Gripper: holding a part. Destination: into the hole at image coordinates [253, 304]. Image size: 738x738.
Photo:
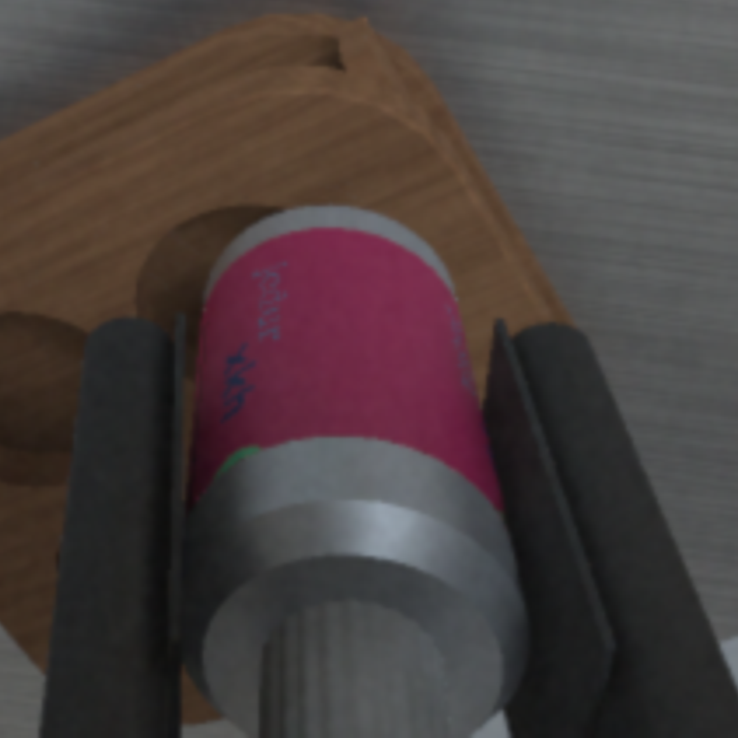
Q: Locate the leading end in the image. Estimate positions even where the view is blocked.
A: (328,298)

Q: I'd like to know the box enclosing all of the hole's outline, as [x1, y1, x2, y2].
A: [136, 205, 373, 397]

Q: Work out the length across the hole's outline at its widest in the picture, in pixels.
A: 239

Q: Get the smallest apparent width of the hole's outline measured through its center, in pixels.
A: 191

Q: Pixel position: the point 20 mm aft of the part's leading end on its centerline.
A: (339,477)

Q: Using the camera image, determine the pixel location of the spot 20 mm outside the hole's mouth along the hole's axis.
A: (252,472)

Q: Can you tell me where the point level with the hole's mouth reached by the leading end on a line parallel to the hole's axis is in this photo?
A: (323,243)

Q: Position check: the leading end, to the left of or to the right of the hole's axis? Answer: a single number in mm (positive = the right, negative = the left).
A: +7

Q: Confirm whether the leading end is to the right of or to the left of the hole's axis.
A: right

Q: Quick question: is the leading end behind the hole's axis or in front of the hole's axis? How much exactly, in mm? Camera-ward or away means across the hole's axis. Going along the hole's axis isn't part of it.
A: 7 mm in front

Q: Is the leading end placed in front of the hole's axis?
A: yes

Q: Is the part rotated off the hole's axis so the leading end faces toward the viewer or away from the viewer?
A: away
